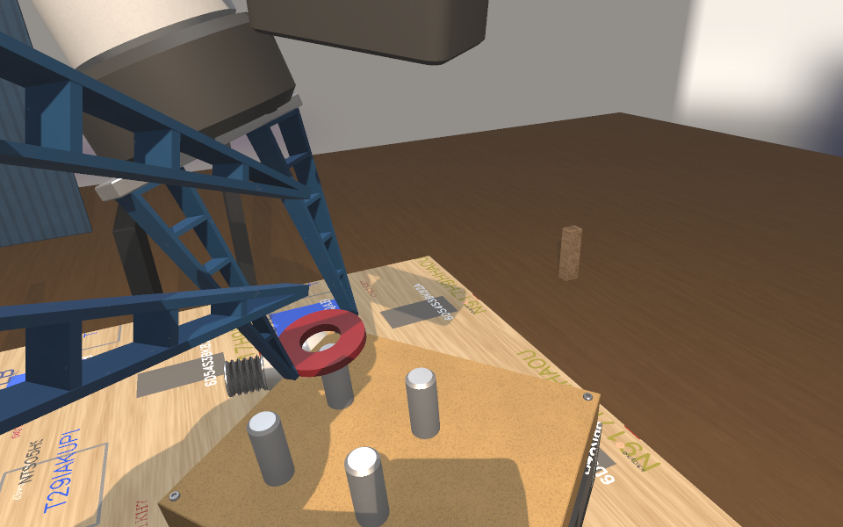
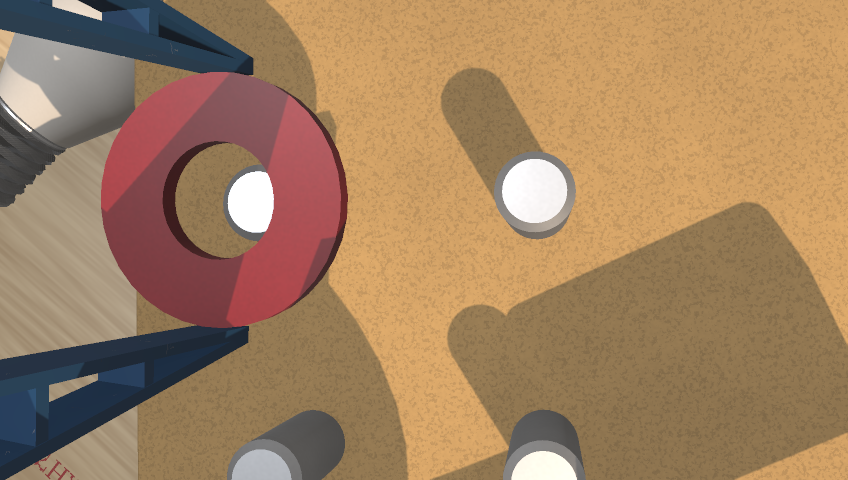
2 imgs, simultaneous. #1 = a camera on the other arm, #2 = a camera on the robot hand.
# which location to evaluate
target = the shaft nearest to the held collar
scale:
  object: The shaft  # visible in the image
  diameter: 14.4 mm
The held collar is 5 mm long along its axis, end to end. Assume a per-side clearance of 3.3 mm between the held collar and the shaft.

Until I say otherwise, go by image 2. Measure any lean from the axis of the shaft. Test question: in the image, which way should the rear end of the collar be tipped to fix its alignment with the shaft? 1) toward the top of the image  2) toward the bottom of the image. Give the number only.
1
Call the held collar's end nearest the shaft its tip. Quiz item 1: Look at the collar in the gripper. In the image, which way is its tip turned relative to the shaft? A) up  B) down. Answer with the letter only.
A
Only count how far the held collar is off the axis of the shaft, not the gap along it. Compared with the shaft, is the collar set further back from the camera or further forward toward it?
Further back
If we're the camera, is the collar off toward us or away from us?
away from us
